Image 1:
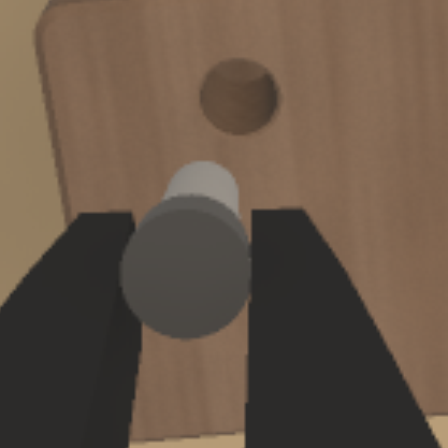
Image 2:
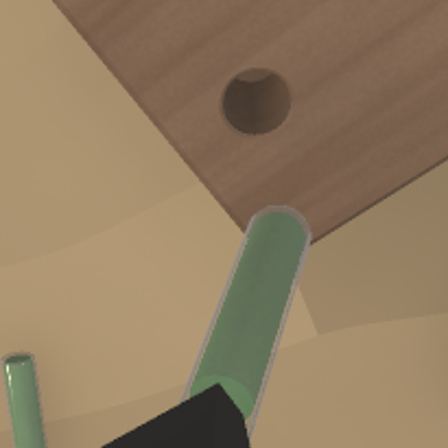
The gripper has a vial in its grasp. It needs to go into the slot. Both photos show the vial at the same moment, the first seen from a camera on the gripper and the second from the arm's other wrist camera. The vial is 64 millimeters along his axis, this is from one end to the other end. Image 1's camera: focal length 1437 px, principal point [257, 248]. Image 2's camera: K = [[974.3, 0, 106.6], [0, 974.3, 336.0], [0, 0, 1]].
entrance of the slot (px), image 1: [238, 99]
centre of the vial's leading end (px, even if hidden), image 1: [203, 195]
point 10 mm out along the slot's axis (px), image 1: [237, 120]
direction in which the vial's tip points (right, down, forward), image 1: [-0.02, -0.14, 0.99]
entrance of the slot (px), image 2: [257, 104]
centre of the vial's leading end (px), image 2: [280, 229]
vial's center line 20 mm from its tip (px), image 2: [250, 317]
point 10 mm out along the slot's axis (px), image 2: [259, 126]
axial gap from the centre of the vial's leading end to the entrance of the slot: 40.1 mm
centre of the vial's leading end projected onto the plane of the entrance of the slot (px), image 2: [266, 122]
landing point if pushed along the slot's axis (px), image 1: [214, 98]

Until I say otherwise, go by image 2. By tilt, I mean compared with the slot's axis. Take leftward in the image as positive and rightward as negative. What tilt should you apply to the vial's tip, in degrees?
15°

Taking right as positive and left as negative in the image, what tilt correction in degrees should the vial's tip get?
-15°

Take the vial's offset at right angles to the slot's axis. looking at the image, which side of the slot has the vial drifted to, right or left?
right

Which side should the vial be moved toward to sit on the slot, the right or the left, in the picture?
left

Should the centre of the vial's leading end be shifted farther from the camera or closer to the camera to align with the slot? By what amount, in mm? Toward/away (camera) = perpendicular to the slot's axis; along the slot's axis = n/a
3.5 mm closer

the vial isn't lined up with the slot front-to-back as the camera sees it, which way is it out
back, away from the camera

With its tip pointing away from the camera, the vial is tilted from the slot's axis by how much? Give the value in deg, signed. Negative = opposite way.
-5

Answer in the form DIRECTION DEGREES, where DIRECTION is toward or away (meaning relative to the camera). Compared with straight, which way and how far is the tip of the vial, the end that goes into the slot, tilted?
toward 5
